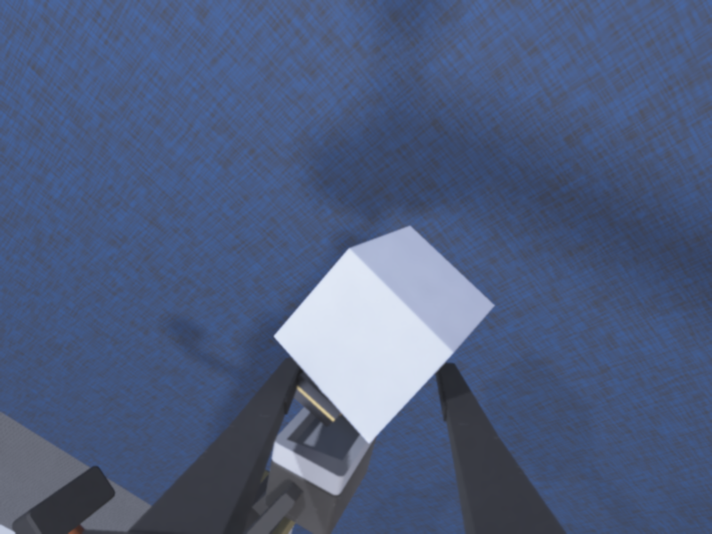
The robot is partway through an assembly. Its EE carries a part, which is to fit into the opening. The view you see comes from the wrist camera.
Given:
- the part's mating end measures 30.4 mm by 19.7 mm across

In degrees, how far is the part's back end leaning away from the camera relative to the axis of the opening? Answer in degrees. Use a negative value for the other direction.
-9
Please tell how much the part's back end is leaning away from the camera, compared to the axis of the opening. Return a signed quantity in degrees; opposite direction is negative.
-9
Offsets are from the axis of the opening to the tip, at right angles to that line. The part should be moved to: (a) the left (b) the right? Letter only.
b
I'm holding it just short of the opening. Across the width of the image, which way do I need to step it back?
To the right.
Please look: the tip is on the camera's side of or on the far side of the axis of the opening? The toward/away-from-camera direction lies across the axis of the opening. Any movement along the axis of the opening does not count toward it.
Far side
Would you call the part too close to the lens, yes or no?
No
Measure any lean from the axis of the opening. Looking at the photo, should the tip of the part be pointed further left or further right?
It should be pointed further right.
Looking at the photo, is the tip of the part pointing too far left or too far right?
It's pointing too far left.
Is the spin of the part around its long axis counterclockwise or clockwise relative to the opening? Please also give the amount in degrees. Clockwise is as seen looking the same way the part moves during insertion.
7 deg clockwise
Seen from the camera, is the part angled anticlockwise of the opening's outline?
No
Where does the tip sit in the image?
[326, 393]
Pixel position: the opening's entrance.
[332, 426]
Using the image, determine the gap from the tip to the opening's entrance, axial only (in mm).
12.8
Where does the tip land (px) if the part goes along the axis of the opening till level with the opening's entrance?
[321, 418]
